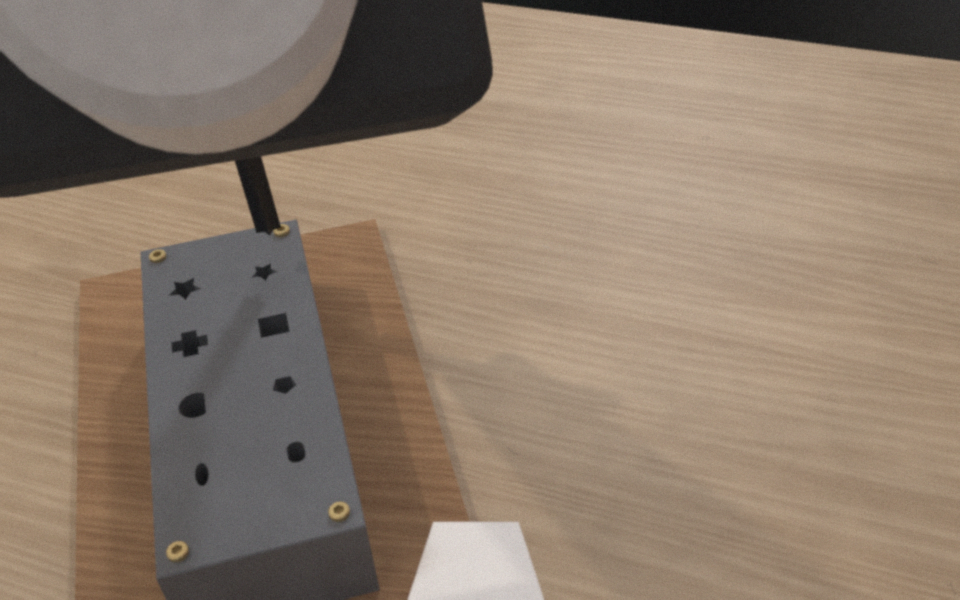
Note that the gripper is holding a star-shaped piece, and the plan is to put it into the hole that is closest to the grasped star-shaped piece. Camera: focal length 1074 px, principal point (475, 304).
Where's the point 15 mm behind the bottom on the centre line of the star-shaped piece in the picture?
(256, 188)
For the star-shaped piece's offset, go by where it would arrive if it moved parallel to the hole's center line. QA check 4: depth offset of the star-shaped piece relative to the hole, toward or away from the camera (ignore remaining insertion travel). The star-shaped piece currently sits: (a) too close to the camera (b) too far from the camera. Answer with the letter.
b
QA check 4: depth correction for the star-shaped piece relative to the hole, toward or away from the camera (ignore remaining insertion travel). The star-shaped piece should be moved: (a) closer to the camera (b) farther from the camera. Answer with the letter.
a
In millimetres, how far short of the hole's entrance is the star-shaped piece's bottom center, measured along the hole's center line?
13 mm
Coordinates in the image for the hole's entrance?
(264, 271)
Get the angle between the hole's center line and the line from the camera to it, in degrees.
50
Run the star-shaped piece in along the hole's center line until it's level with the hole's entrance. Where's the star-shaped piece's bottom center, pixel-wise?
(276, 261)
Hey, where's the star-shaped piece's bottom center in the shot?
(268, 227)
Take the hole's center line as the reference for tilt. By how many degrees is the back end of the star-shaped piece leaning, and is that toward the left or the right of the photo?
2°, toward the left.
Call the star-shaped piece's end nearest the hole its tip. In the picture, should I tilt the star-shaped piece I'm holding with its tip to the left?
Yes
